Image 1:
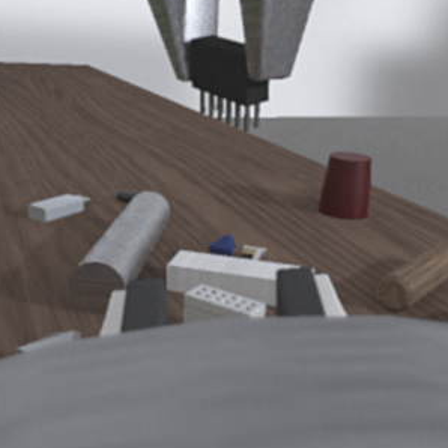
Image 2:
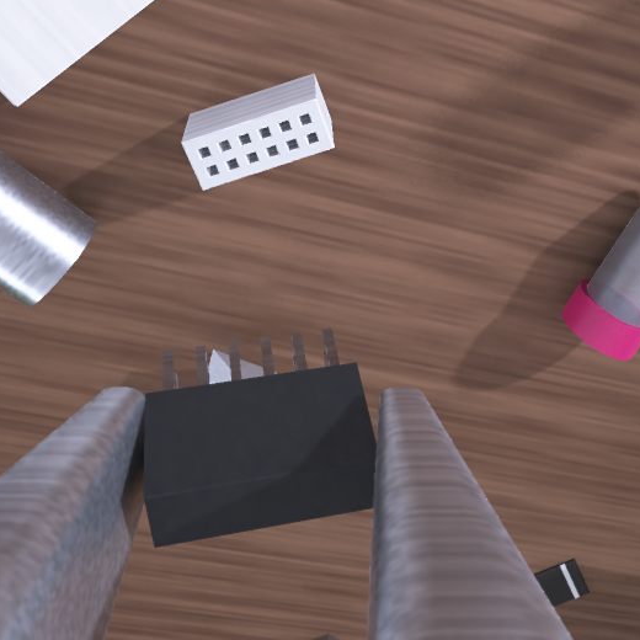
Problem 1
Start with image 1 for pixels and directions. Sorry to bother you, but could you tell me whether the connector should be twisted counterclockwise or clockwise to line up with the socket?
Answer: Counterclockwise
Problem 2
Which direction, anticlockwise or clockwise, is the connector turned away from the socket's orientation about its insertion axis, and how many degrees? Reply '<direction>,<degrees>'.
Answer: clockwise,17
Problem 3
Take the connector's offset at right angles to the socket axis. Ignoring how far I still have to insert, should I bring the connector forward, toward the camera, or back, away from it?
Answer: I should bring it back.
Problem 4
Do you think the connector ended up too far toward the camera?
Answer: Yes
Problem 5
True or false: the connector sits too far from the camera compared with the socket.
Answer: False
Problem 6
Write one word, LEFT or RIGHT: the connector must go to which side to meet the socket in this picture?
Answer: RIGHT
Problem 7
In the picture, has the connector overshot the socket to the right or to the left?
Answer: It has overshot to the left.
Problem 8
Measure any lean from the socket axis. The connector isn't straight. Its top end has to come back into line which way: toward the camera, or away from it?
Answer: away
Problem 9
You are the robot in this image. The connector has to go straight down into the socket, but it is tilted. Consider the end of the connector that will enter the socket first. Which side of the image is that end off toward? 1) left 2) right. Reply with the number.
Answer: 2
